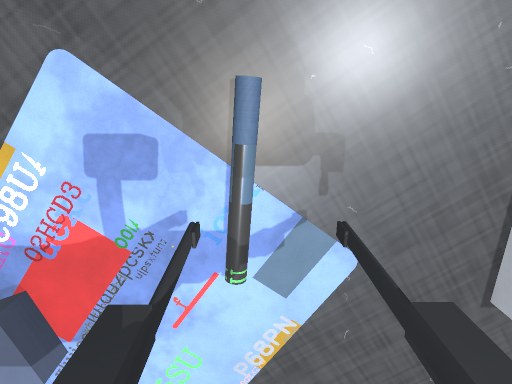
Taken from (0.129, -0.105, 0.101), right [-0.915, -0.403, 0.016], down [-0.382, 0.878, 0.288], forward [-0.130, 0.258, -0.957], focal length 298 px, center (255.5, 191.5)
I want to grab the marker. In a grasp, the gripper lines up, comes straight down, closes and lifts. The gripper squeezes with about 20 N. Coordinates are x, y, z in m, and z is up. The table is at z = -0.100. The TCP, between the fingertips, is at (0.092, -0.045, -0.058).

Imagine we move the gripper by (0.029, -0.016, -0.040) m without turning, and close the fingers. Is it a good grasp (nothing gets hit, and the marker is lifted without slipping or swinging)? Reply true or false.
true

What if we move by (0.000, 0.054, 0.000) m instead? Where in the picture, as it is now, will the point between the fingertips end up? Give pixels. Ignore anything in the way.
(232, 301)

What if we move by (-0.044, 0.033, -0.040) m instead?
(300, 265)

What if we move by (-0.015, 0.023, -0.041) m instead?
(271, 239)
